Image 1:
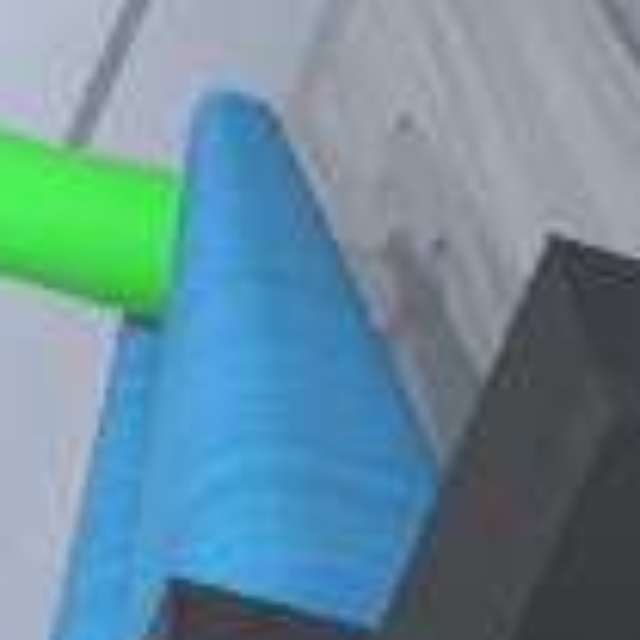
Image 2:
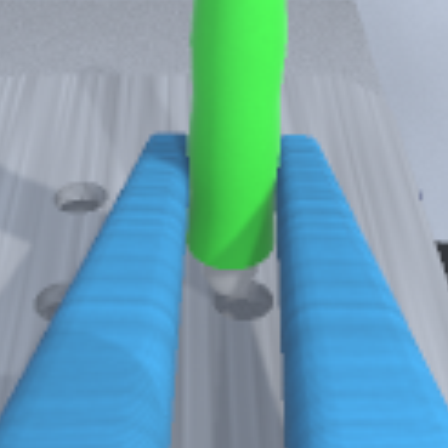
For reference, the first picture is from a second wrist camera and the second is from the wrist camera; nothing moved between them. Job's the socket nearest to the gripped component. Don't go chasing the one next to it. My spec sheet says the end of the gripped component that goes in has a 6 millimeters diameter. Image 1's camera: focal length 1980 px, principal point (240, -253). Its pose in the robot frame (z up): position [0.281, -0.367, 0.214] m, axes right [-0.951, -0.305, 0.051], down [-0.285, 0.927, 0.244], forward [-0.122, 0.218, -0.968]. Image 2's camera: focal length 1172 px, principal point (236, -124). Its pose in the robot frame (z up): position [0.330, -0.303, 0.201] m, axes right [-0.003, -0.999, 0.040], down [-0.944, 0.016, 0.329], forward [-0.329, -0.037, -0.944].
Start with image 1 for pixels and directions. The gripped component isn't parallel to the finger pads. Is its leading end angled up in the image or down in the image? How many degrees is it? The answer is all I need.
down, 1°
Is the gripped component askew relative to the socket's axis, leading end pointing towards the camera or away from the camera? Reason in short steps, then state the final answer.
If it were straight, the gripped component would be seen about 74° from end-on
It's seen about 69° from end-on
Its back end leans 74 - 69 = 5° towards the camera, so its leading end points away from the camera
=> away
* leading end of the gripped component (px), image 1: (386, 300)
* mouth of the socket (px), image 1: (431, 286)
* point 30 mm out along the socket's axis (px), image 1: (11, 164)
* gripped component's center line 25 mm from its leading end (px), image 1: (37, 212)
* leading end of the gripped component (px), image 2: (228, 282)
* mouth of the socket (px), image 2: (243, 299)
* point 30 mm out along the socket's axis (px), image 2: (248, 60)
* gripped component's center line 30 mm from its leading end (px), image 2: (237, 52)
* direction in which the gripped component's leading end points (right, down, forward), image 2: [-0.03, 0.91, 0.41]
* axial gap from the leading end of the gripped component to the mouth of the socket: 2.7 mm
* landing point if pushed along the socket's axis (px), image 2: (228, 302)
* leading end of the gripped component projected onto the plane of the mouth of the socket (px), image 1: (423, 311)
